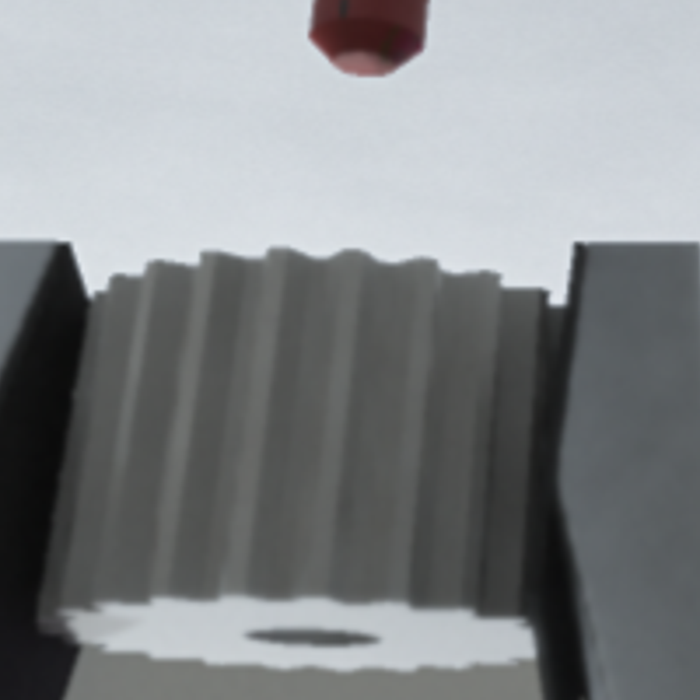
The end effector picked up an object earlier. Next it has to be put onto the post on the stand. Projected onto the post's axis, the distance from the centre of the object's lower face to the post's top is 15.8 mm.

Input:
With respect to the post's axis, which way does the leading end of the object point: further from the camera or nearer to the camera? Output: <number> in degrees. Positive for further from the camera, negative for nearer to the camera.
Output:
1
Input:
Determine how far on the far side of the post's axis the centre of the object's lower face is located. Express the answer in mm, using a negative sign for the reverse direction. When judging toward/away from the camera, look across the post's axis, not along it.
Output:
4.2
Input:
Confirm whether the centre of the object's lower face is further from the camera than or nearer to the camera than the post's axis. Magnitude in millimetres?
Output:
4.2 mm further
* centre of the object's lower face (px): [348, 324]
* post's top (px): [364, 65]
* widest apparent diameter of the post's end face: 64 px
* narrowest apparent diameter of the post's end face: 24 px
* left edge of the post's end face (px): [332, 62]
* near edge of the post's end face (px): [365, 53]
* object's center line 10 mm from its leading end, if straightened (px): [330, 487]
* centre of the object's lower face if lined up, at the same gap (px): [337, 305]
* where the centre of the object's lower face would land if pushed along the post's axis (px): [373, 90]
